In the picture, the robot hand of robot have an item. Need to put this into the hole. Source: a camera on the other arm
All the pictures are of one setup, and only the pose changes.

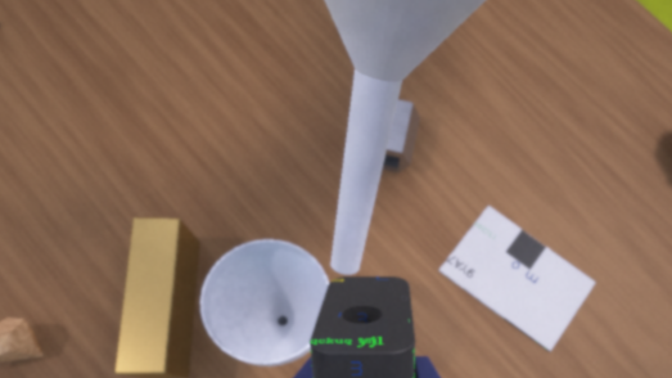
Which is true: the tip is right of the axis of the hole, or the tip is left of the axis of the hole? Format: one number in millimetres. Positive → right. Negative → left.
-3
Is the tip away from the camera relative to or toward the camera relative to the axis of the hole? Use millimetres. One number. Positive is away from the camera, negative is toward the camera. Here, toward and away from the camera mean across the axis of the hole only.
0
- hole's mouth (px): x=362, y=314

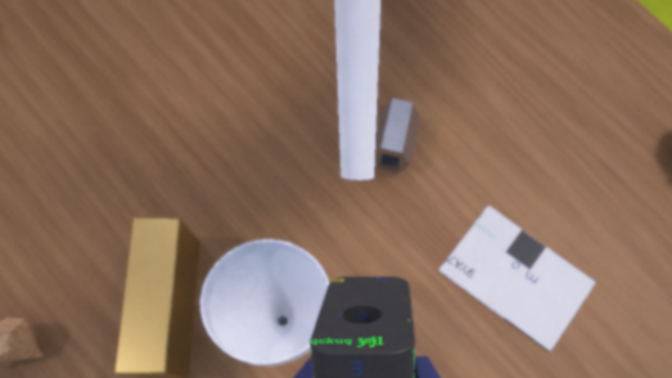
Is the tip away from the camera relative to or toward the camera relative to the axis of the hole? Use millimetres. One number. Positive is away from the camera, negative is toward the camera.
-4
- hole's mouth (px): x=362, y=314

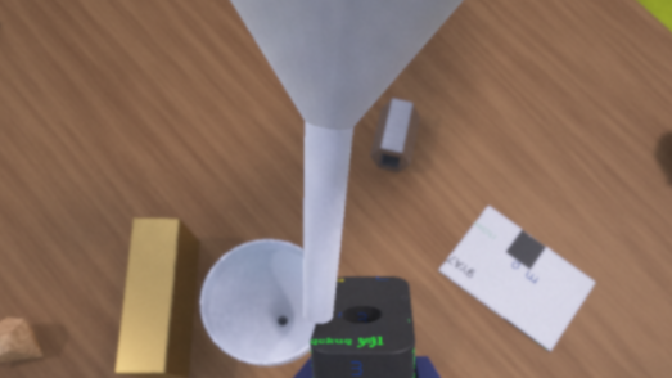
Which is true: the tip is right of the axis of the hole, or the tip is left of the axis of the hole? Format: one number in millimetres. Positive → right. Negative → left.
-9
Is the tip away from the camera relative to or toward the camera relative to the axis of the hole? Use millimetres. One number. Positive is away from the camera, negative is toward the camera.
-6
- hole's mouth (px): x=362, y=314

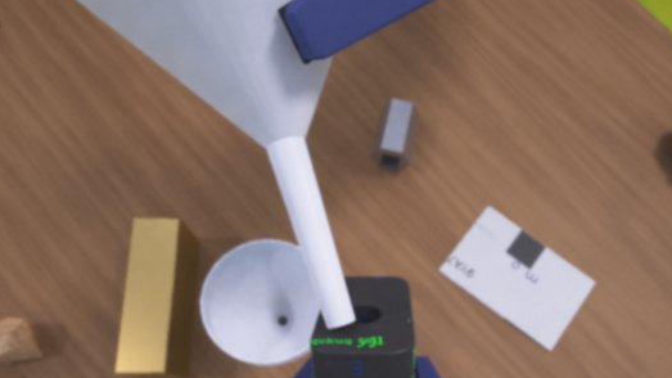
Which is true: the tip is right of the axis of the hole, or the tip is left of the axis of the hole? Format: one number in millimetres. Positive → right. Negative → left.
-4
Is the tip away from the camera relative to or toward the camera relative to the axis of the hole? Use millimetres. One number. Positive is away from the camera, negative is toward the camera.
-7
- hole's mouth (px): x=362, y=314

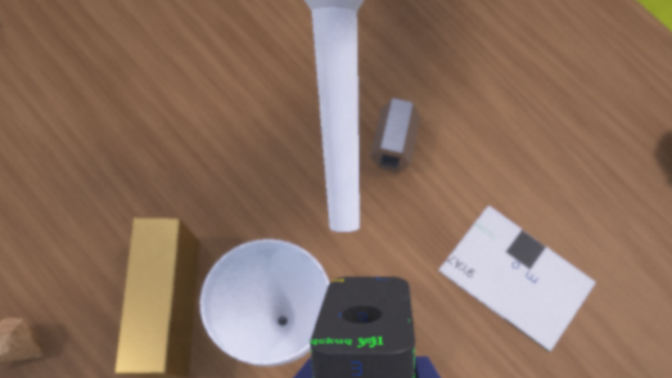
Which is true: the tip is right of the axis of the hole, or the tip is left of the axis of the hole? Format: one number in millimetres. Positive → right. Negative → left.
-3
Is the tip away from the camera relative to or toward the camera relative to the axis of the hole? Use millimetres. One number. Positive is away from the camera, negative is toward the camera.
2
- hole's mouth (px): x=362, y=314

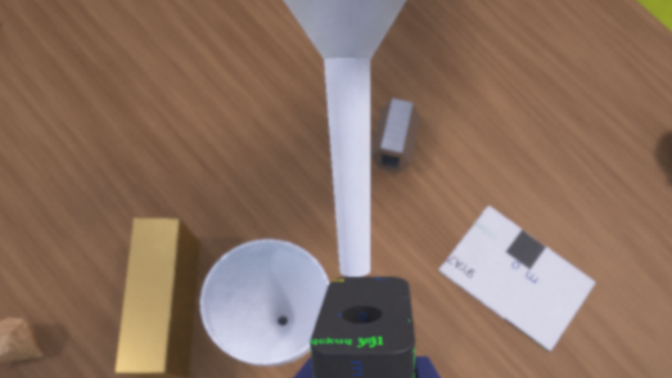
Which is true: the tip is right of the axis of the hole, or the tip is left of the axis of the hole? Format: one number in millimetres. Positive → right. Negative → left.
-1
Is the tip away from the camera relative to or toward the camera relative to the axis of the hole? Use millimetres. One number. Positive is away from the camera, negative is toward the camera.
-4
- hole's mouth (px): x=362, y=314

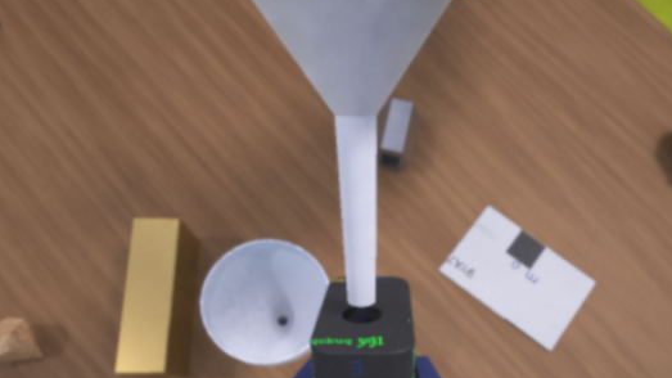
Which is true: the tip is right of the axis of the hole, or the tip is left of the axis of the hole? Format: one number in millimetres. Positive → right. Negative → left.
0
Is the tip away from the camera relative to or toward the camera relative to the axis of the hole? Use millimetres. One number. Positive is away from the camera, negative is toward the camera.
0
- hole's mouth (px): x=362, y=314
